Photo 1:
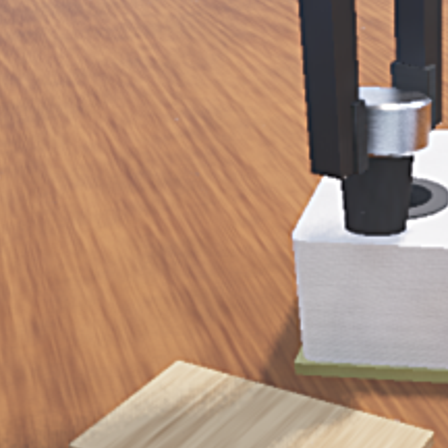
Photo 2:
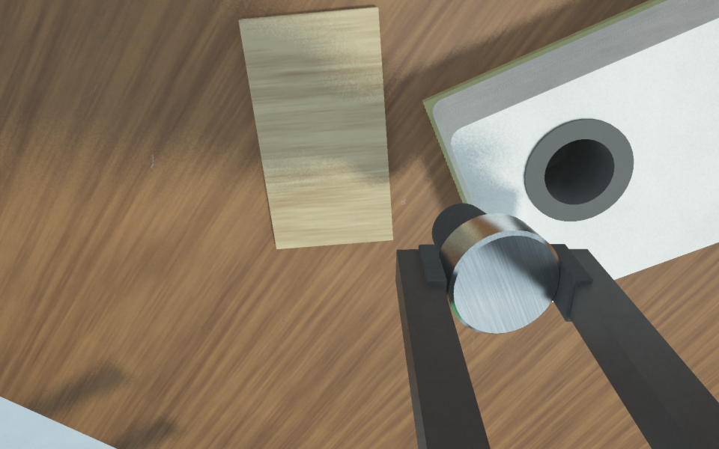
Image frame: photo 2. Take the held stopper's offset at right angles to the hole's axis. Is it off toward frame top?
No
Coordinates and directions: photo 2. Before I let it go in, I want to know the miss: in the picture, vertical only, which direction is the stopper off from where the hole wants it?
Down
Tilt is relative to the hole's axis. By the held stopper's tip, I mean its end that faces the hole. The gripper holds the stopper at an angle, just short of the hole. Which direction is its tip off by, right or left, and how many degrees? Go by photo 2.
Left, 8 degrees
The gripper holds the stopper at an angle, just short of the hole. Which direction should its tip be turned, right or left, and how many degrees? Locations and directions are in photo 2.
Right, 8 degrees
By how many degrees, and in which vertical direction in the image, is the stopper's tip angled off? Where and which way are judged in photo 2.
2° down
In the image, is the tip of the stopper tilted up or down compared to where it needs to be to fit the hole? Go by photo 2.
down
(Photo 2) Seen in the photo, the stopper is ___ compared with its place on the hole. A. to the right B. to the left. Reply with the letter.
B
